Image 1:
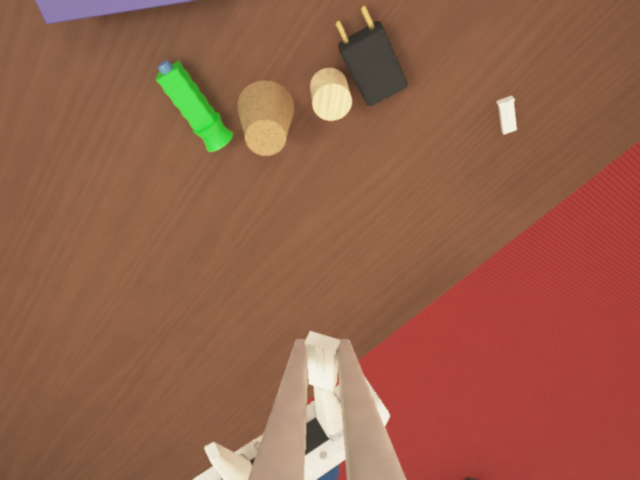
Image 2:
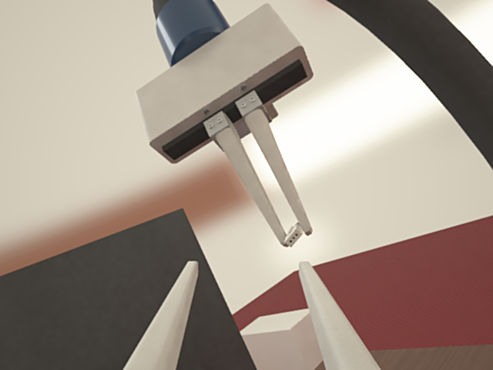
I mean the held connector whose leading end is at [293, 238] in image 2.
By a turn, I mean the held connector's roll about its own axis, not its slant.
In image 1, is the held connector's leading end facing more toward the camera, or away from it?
away
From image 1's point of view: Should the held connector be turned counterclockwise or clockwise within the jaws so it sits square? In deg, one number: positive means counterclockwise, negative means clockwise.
20
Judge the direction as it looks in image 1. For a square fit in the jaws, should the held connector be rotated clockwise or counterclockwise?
counterclockwise
